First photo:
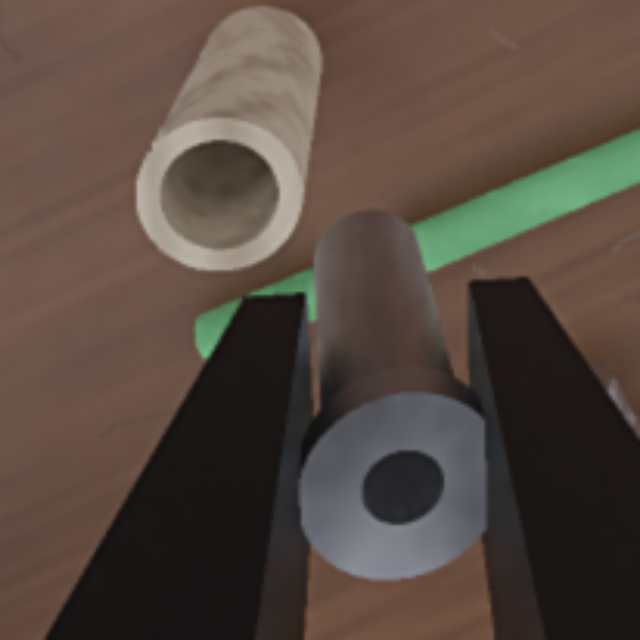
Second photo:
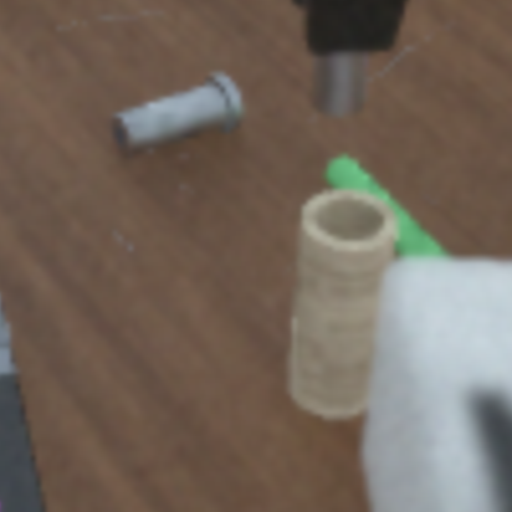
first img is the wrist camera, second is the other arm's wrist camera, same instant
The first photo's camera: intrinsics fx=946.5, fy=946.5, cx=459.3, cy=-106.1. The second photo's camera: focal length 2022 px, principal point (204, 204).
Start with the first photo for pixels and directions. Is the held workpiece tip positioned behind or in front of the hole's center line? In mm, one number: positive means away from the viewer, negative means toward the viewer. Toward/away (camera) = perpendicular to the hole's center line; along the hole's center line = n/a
-2
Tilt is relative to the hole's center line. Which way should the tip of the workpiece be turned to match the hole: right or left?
Right
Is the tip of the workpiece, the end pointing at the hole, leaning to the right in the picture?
No
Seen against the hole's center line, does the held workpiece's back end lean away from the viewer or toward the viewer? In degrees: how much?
Toward, 1°
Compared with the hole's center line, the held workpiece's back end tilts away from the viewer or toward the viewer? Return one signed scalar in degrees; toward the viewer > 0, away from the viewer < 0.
1
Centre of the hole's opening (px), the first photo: (219, 195)
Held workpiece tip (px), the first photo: (367, 260)
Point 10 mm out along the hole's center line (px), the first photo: (198, 261)
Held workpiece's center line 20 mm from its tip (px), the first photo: (400, 468)
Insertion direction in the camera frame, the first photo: [-0.09, -0.17, 0.98]
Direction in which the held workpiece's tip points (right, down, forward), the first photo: [-0.18, -0.16, 0.97]
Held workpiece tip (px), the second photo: (337, 102)
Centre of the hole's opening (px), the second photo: (349, 219)
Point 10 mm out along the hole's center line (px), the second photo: (355, 162)
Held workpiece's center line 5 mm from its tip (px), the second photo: (339, 71)
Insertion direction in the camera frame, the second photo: [-0.03, 0.79, 0.62]
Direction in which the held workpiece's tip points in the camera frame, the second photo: [-0.02, 0.83, 0.55]
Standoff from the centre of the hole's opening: 12 mm
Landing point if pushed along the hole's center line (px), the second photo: (331, 167)
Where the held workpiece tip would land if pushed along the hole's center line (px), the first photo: (367, 185)
